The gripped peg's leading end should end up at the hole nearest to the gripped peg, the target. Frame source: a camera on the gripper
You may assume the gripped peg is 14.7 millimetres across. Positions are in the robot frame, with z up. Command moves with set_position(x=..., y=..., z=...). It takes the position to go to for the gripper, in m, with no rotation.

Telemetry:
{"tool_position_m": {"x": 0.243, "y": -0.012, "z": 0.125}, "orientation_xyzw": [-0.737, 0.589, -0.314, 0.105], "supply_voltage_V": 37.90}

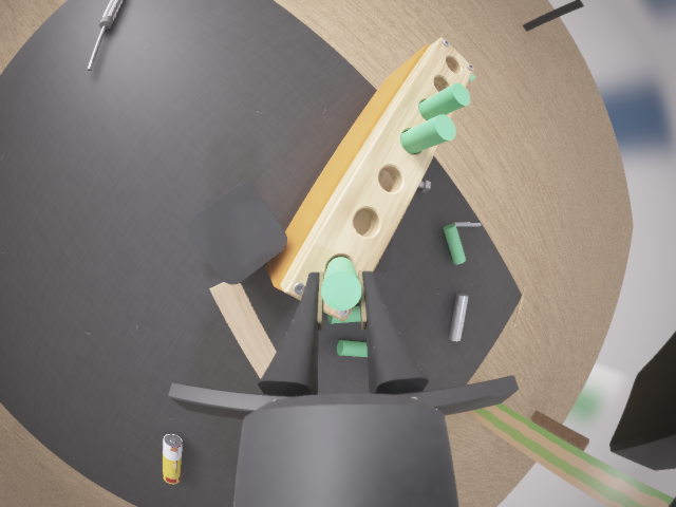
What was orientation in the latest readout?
[-0.737, 0.589, -0.314, 0.105]
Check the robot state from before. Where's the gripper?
{"x": 0.243, "y": -0.012, "z": 0.125}
